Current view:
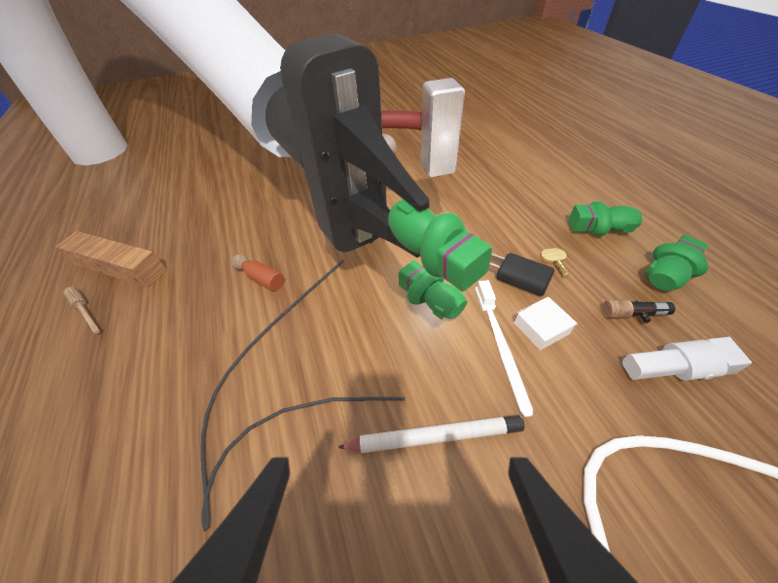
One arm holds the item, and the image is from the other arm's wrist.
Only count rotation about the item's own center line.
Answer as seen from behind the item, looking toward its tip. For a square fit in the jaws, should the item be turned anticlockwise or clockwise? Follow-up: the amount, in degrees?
Anticlockwise, 5.5 degrees
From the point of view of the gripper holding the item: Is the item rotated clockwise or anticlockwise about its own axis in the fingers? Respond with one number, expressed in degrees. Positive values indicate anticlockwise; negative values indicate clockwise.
-5.5
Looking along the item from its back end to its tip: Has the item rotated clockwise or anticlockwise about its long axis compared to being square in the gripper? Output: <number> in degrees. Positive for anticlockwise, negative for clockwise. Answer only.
-5.5
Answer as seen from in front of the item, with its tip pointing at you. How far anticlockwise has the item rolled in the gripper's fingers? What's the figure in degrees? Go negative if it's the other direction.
5.5
